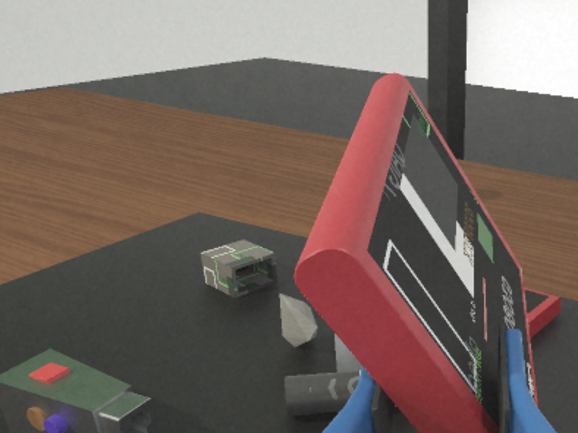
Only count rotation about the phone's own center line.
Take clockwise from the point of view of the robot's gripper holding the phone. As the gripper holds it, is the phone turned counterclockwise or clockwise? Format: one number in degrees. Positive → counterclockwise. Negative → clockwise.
+30
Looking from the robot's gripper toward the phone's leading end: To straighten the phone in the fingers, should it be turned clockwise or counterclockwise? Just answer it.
clockwise
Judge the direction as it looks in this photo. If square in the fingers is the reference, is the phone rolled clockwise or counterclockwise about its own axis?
counterclockwise
